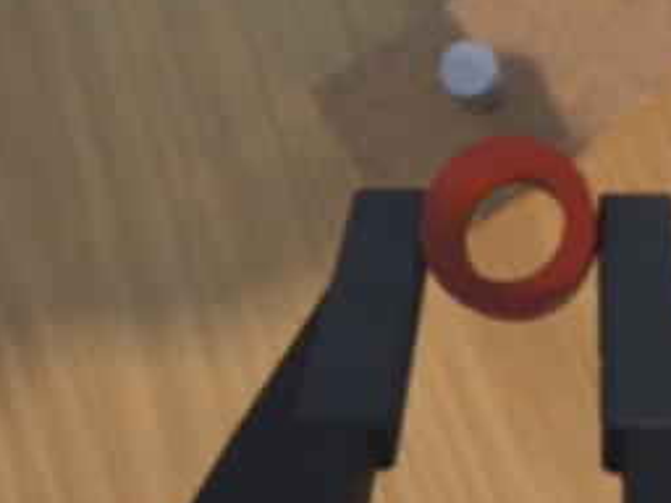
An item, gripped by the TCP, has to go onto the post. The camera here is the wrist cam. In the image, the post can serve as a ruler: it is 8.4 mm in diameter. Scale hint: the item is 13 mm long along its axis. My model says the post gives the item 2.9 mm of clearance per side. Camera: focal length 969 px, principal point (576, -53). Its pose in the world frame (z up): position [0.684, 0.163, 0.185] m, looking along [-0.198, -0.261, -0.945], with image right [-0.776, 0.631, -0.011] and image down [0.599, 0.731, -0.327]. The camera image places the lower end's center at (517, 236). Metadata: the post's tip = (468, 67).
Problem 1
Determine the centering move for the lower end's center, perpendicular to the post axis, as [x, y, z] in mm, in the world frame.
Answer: [-9.1, -23.9, 0.0]
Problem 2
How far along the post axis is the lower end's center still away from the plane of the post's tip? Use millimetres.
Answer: Hard to tell when looking along the axis: about 0 to 9 mm. A side view would help.
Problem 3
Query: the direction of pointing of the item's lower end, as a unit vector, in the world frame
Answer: [0.03, 0.10, -0.99]
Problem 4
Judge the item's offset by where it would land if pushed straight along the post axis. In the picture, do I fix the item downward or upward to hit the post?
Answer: Fix it upward in the picture.
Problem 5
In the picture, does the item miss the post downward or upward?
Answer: It misses downward in the picture.
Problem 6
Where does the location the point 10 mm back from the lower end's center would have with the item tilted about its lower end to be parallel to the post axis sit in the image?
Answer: (511, 232)
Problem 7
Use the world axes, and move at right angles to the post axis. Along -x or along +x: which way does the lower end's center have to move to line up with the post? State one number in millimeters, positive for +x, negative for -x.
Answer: -9.1
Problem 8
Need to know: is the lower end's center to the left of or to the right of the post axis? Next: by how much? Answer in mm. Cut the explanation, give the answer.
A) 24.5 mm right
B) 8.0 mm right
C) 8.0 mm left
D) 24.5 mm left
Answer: B
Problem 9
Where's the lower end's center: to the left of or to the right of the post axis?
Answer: right
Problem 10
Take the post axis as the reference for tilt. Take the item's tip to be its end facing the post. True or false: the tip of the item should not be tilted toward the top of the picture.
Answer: False
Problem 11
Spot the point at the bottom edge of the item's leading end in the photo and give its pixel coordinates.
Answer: (514, 322)
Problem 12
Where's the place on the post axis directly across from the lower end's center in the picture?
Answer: (465, 62)
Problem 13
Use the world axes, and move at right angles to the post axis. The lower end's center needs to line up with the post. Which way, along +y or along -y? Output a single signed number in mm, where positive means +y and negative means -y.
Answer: -23.9
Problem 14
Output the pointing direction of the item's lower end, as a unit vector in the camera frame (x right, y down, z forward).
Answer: [0.05, 0.42, 0.91]
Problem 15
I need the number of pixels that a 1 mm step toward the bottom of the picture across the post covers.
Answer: 6.6
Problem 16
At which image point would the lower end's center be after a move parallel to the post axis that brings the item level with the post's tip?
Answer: (519, 237)
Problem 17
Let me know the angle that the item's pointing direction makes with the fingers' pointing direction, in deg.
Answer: 55.6°
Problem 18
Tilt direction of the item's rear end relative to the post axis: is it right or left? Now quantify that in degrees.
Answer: left, 2.0°
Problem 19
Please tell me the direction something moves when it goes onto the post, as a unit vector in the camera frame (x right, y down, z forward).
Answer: [0.01, 0.33, 0.94]
